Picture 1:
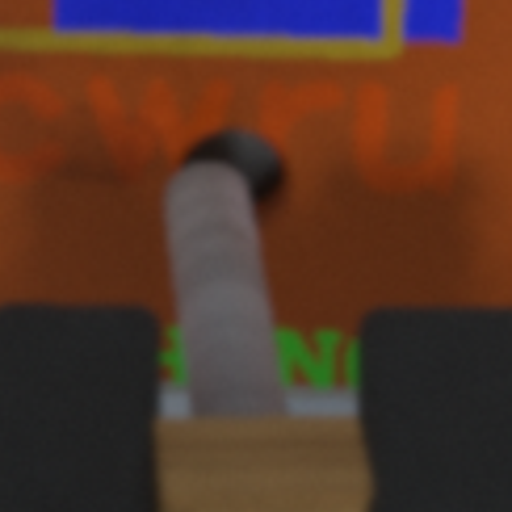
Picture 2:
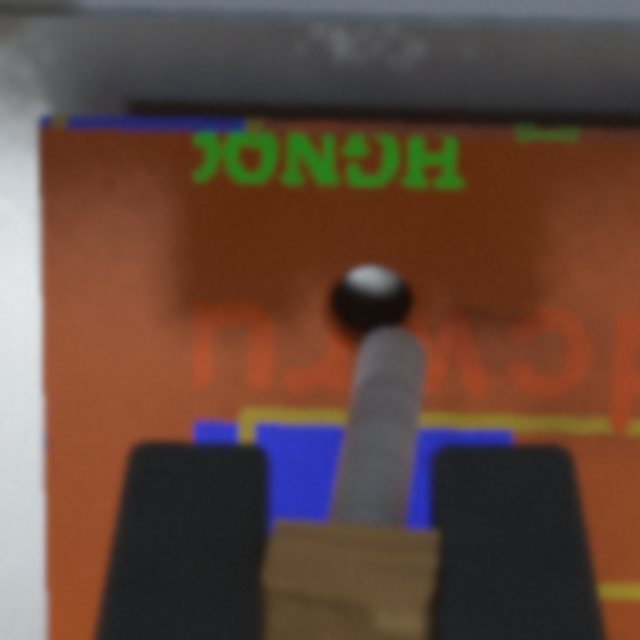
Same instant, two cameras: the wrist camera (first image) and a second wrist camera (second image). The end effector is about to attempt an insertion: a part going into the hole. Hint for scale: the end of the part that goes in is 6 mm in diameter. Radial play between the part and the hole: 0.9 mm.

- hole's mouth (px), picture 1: [232, 182]
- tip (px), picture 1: [206, 200]
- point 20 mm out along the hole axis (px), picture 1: [229, 319]
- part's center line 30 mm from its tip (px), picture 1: [241, 428]
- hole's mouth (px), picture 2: [372, 310]
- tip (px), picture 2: [393, 359]
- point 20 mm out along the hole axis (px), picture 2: [374, 415]
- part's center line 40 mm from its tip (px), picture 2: [352, 609]
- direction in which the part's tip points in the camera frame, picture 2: [0.12, -0.31, 0.94]
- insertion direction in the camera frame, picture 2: [0.03, -0.31, 0.95]
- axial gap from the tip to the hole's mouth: 6.3 mm
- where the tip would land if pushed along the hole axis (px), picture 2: [391, 327]
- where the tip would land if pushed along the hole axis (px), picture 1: [208, 161]

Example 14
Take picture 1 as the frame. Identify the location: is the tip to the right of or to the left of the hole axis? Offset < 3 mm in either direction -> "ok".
ok

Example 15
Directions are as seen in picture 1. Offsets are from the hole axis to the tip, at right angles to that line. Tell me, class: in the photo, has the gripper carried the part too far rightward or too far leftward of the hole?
It has carried it too far leftward.

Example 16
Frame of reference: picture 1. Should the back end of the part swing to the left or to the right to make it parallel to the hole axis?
left

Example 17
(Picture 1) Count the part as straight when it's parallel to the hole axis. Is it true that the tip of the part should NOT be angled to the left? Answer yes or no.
yes

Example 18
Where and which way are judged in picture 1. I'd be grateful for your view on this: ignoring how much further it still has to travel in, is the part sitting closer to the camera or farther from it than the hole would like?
closer

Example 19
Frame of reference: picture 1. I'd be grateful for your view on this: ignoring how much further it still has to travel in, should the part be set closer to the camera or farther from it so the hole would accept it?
farther
